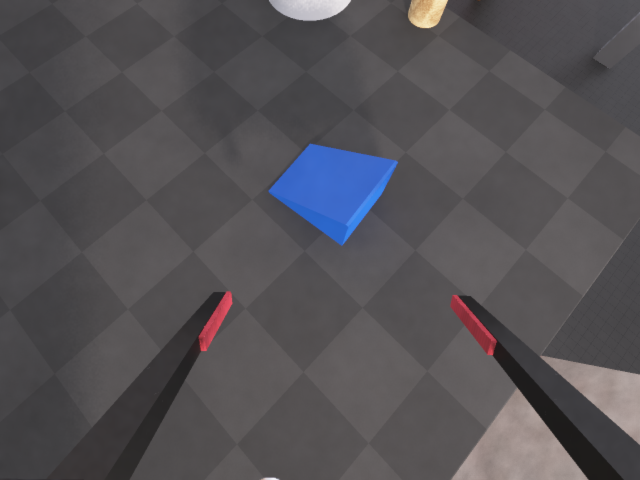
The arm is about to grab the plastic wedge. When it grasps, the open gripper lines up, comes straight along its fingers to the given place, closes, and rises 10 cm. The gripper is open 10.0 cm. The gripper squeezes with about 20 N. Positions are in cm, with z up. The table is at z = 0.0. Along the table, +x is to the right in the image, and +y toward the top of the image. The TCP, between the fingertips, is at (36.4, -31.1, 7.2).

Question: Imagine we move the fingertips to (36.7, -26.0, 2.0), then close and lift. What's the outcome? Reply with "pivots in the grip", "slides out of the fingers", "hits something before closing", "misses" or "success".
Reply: slides out of the fingers

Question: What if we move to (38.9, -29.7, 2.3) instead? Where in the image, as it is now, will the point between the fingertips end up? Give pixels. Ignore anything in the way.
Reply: (373, 280)

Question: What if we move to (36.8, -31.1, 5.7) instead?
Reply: (346, 300)

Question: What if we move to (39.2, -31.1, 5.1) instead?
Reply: (389, 300)

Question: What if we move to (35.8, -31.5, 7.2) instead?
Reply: (327, 307)

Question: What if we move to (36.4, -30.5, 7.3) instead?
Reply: (341, 285)

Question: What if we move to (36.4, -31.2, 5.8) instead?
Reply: (339, 302)

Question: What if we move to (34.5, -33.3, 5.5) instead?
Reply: (301, 345)
